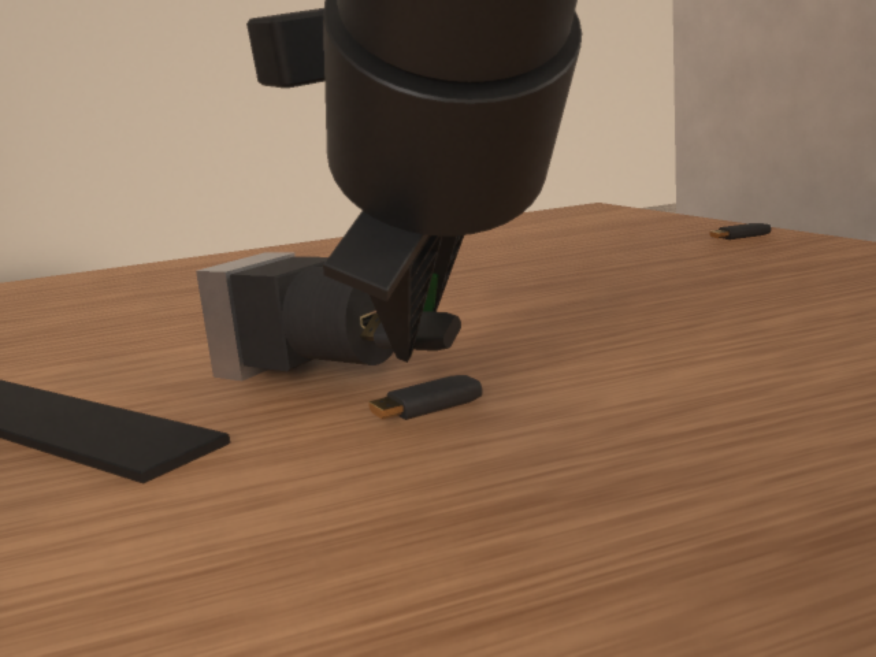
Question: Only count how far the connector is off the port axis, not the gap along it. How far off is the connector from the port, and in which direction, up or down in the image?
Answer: 3.9 mm down
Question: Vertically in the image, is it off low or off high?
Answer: Low
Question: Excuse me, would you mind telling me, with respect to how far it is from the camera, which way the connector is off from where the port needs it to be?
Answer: Too near the camera
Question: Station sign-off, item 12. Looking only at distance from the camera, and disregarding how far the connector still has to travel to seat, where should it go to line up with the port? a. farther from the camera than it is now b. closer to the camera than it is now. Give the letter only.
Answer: a
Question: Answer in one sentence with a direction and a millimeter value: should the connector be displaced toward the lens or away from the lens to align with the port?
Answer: It should be displaced 2.0 mm away from the lens.
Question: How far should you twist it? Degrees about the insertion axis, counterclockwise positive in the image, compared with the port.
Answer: -31
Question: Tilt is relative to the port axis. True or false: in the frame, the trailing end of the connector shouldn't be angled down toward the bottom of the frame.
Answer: False
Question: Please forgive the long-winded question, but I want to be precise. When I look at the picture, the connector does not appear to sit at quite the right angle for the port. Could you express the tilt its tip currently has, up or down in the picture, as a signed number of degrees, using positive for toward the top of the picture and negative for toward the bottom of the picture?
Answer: -2°
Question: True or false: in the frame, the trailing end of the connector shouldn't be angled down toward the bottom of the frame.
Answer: False
